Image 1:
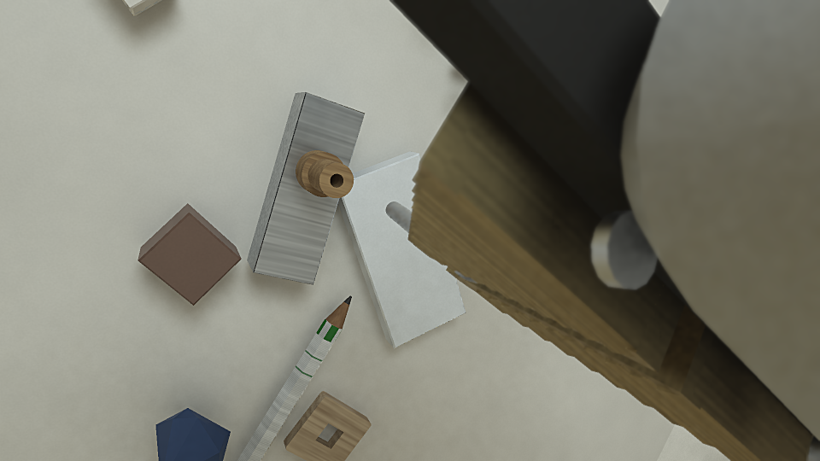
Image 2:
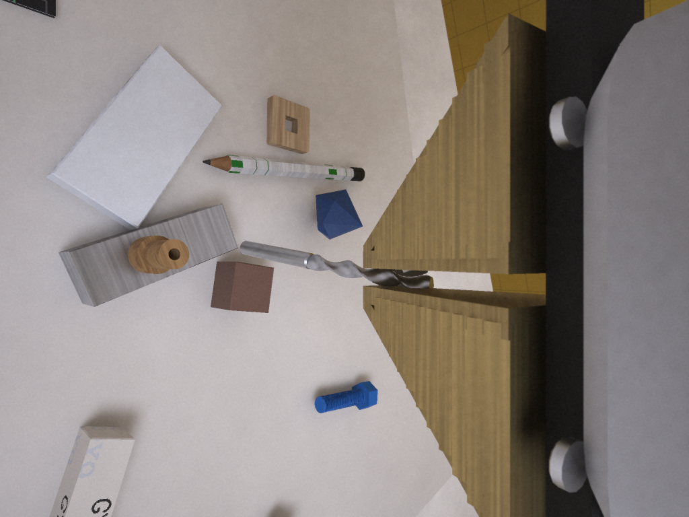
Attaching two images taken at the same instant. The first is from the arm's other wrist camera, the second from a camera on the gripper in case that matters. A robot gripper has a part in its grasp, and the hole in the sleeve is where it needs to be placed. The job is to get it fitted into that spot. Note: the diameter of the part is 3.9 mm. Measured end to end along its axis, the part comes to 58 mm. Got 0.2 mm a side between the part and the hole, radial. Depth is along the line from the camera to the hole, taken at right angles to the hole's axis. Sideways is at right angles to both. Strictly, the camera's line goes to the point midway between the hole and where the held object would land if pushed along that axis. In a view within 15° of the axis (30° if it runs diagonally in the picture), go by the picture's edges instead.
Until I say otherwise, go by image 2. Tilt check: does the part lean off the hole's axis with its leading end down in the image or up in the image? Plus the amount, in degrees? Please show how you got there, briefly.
Leading end at (244, 247)
50 mm back along its center line: (394, 278)
If it were straight, that would be at (383, 241)
The difference has a component of 38.3 px down in the image
At about 5.06 px/mm, that's 38.3 / 5.06 = 7.6 mm
Its tail end leans asin(7.6 / 50) = 9° that way, so its leading end points up in the image
=> Up, 9 deg
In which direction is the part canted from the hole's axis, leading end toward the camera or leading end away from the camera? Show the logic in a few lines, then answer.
Leading end at (244, 247)
50 mm back along its center line: (394, 278)
If it were straight, that would be at (383, 241)
The difference has a component of 12.3 px away from the camera
At about 3.18 px/mm, that's 12.3 / 3.18 = 3.9 mm
Its tail end leans asin(3.9 / 50) = 4° that way, so its leading end points toward the camera
=> Toward
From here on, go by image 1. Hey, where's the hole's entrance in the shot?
(336, 180)
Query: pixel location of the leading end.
(393, 209)
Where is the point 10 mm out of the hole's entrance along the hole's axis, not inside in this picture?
(345, 184)
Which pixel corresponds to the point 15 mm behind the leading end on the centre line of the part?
(408, 220)
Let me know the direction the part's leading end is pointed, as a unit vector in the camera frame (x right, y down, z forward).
[-0.23, -0.18, 0.96]
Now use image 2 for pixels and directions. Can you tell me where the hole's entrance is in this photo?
(174, 254)
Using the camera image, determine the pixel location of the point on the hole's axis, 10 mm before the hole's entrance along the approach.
(186, 253)
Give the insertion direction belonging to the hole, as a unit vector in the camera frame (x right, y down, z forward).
[-0.71, 0.00, 0.70]
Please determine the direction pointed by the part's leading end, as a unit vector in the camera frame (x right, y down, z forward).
[-0.76, -0.15, 0.63]
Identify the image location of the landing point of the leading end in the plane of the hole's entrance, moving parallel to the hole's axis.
(175, 250)
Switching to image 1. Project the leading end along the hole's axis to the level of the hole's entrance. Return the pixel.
(339, 184)
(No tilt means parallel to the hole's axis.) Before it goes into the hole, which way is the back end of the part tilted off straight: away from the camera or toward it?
The back end is tilted 9° toward the camera.
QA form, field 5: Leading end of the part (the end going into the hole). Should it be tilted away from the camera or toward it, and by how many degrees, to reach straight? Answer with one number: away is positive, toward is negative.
-9°
